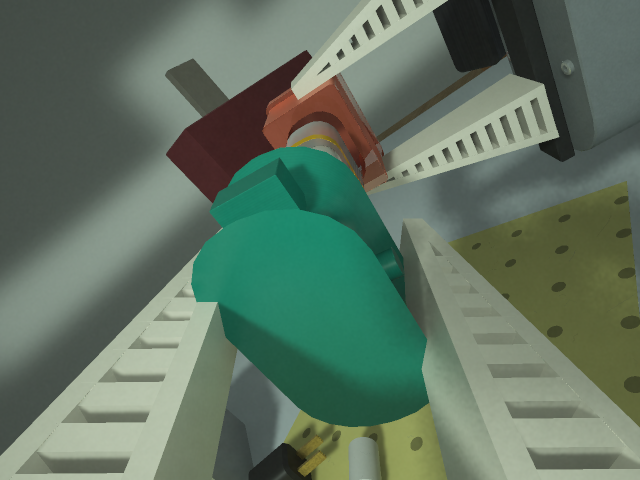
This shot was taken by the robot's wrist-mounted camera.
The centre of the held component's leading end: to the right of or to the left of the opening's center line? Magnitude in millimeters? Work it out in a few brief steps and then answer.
Tip at (325, 163), opening at (327, 156)
Gap along the axis ≈ 11.5 mm
Pushed straight in, it lands at (324, 151)
Its miss has a component of 2.6 px to the left
Scale that way ≈ 2.73 px/mm
Offset = 2.6 / 2.73 = 1.0 mm
Answer: Left, 1.0 mm
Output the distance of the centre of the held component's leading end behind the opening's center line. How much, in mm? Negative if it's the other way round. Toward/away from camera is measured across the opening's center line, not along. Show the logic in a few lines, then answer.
Tip at (325, 163), opening at (327, 156)
Gap along the axis ≈ 11.5 mm
Pushed straight in, it lands at (324, 151)
Its miss has a component of 4.9 px toward the viewer
Scale that way ≈ 2.6 px/mm
Offset = 4.9 / 2.6 = 1.9 mm
Answer: -1.9
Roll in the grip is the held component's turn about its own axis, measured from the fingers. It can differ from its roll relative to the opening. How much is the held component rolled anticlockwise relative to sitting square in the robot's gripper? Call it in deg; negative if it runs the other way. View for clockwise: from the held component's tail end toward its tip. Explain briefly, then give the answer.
Across its tip, its midline runs from (302, 175) to (348, 151)
Square in the fingers, that would run from (298, 164) to (351, 163)
So it's rolled about 29° anticlockwise
Answer: +29
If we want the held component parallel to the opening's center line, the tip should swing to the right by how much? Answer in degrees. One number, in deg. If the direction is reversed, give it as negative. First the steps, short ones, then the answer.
Tip at (325, 163)
50 mm back along its center line: (326, 248)
If it were straight, that would be at (326, 248)
The difference has a component of 0.0 px to the left
At about 4.26 px/mm, that's 0.0 / 4.26 = 0.0 mm
Its tail end leans asin(0.0 / 50) = 0° that way
Answer: 0
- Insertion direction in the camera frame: [0.00, -0.56, 0.83]
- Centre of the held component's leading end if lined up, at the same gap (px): (327, 168)
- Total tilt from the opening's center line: 0°
